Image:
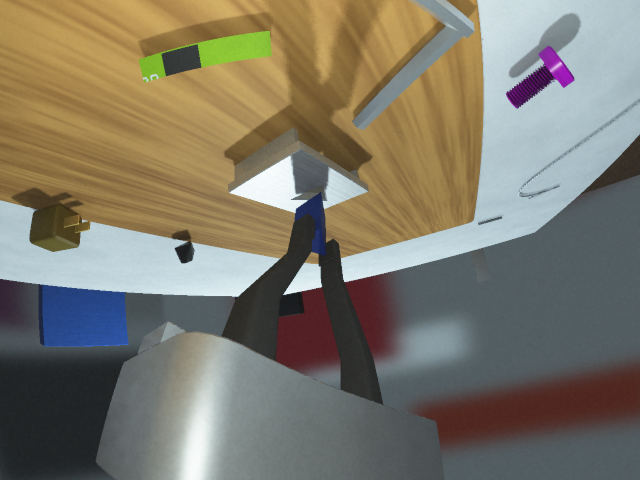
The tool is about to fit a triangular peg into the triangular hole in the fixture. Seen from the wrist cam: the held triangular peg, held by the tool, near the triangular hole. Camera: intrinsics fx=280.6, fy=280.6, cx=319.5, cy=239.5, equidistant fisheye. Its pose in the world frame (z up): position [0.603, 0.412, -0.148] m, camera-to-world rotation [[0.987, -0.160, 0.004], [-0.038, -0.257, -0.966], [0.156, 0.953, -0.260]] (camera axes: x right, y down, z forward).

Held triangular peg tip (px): [314, 206]
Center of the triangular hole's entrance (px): [313, 195]
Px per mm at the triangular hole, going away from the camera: 0.7
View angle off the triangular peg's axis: 34.3°
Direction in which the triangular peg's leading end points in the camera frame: [0.00, -0.66, 0.75]
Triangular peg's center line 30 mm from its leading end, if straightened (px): [322, 255]
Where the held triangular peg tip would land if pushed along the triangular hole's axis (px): [312, 195]

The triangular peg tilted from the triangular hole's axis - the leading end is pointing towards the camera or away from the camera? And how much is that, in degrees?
Away, 34.2°

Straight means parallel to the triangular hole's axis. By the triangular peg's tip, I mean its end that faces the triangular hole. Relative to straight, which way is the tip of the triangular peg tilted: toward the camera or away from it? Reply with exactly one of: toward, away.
away

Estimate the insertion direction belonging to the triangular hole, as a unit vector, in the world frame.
[0.00, 0.00, -1.00]

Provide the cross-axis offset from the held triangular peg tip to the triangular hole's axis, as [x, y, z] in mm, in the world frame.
[1.0, 0.7, 0.0]

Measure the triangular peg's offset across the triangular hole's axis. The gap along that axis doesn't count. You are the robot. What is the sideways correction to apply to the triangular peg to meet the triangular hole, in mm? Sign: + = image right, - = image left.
+1.0 mm

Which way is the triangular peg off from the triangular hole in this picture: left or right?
left

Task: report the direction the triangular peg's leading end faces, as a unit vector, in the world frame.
[0.11, -0.56, -0.82]
